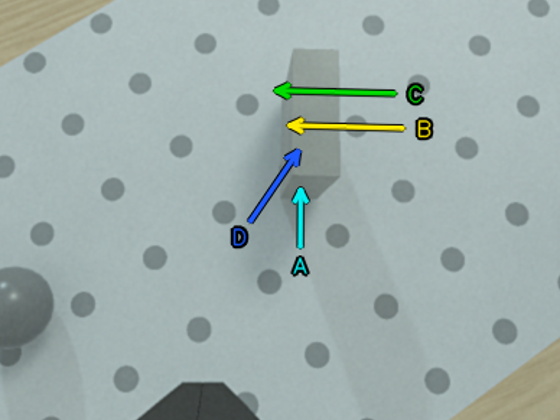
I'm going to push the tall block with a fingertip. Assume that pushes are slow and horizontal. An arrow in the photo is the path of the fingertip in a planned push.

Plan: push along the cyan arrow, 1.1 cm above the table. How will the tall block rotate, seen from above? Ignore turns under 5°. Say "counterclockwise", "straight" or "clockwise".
straight

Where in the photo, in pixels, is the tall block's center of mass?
(306, 132)

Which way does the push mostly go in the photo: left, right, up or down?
up
